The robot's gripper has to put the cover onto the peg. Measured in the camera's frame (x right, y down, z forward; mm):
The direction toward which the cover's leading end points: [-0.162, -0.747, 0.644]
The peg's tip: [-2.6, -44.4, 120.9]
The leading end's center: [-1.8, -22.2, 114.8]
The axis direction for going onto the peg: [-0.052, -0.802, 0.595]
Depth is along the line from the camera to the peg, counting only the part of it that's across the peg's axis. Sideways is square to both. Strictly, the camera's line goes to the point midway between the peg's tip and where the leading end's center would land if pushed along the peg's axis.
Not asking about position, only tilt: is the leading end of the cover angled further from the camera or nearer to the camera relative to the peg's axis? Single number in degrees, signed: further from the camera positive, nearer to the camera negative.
4
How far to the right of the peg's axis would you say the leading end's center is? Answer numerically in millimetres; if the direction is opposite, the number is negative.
-0.6
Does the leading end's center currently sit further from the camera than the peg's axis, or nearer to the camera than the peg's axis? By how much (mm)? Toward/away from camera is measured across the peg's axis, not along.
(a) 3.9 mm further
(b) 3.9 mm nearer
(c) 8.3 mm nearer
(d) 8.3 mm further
d
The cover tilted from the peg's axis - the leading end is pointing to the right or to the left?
Left
